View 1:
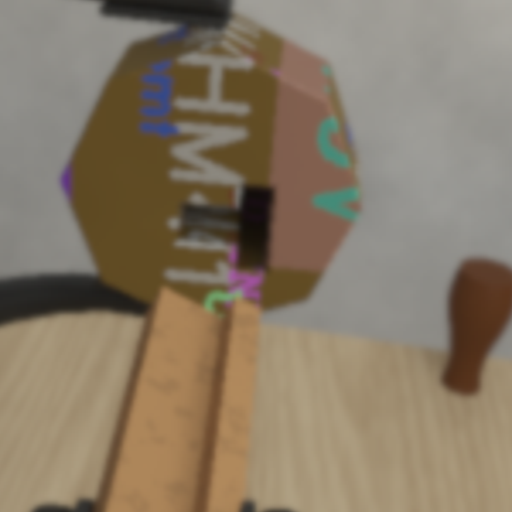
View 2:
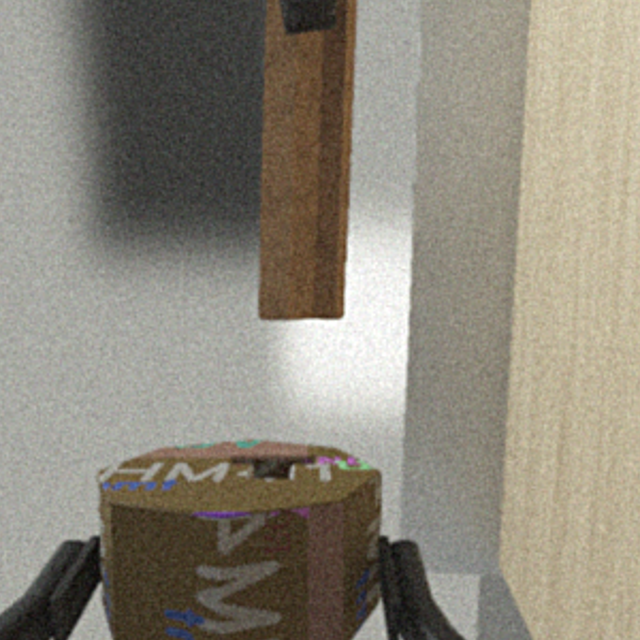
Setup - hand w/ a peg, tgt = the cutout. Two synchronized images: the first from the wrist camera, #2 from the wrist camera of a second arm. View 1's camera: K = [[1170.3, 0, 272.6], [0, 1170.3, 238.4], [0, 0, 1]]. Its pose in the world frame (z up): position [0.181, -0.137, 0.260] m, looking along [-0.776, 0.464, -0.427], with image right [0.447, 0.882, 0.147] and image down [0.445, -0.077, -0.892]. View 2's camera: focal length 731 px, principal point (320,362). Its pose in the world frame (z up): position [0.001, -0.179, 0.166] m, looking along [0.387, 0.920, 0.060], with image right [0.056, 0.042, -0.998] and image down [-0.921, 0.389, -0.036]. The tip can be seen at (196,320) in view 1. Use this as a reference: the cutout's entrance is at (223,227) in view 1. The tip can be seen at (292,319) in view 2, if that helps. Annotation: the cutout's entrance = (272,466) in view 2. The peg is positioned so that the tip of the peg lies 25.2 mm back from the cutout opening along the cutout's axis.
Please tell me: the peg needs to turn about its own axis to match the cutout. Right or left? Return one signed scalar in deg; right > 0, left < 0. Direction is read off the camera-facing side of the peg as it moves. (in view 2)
+25
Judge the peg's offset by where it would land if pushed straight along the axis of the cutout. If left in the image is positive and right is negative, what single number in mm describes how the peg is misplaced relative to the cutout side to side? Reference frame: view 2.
-4 mm
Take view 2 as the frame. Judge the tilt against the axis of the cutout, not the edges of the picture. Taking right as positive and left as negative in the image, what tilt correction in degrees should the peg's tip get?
2°
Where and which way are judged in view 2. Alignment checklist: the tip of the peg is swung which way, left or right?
left
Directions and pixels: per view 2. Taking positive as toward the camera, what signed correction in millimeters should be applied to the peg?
-2 mm
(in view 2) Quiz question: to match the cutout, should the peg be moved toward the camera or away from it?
Away from it
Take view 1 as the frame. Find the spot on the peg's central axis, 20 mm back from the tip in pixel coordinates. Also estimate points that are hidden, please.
(181,400)
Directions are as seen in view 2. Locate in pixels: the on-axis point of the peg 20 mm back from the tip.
(295,196)
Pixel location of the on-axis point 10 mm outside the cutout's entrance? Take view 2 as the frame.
(271,408)
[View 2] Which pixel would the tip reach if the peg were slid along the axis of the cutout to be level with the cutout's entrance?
(292,468)
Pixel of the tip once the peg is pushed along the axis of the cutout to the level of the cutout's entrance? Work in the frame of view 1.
(212,247)
